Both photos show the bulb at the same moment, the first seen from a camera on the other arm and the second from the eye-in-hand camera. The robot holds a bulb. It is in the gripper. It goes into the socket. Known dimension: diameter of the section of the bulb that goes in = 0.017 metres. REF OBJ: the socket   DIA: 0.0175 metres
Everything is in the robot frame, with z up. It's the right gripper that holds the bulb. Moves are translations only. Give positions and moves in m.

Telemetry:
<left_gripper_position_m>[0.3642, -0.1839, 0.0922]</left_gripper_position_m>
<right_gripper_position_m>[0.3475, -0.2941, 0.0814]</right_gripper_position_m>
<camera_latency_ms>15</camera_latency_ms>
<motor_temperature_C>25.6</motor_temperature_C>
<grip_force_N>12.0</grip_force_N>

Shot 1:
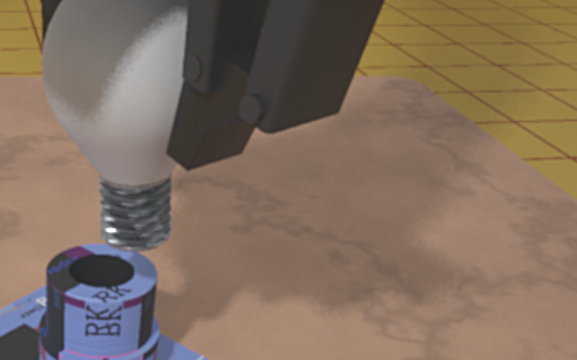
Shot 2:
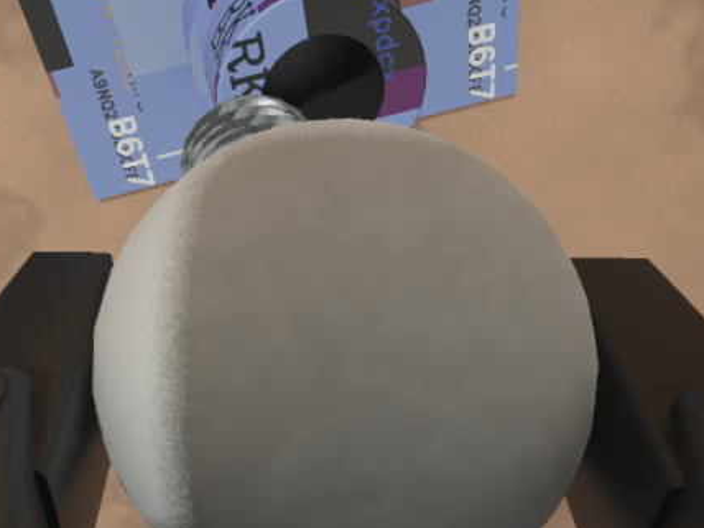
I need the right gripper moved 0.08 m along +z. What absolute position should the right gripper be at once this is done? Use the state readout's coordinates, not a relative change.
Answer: [0.3475, -0.2941, 0.1614]
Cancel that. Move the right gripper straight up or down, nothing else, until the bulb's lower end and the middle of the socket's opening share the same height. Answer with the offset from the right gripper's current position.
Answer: [0.0000, 0.0000, -0.0163]
